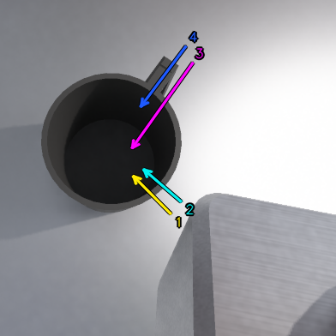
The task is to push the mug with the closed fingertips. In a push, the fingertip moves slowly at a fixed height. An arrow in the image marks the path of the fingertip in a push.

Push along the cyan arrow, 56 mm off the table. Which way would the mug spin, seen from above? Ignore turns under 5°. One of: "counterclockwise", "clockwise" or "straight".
straight
